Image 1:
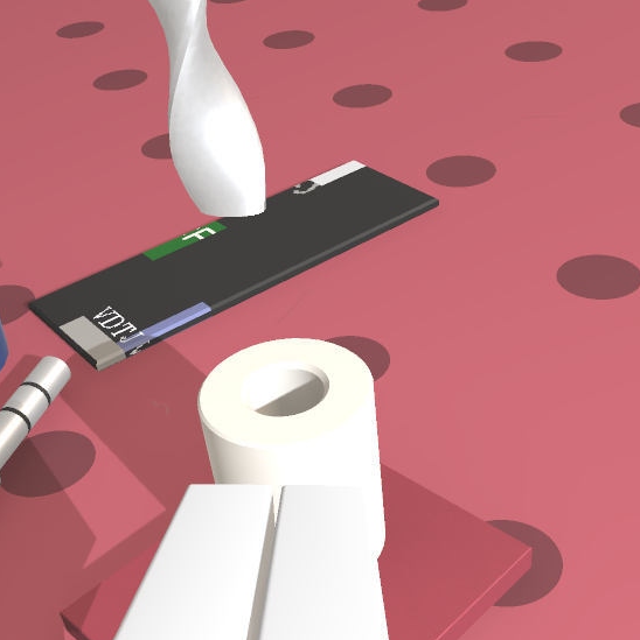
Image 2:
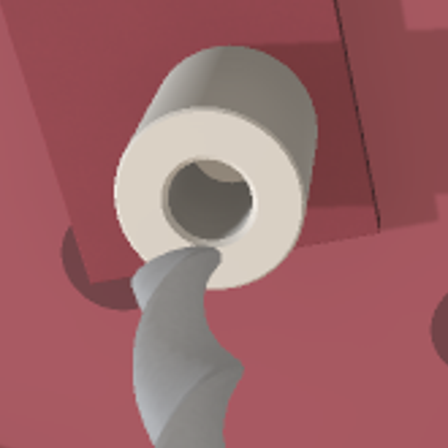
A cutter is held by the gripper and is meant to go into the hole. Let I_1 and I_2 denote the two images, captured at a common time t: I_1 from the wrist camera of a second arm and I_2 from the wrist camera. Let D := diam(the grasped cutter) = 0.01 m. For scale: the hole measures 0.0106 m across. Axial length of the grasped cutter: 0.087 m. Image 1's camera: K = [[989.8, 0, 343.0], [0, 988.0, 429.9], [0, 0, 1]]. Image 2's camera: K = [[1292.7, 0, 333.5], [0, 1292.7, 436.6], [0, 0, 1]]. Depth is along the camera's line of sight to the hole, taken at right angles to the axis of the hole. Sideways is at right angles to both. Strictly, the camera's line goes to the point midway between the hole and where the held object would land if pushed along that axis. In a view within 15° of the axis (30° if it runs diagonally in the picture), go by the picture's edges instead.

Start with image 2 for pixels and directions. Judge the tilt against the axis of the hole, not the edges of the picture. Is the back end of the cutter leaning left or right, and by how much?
Right, 10°
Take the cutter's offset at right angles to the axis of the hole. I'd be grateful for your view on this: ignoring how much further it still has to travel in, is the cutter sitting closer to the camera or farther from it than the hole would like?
closer
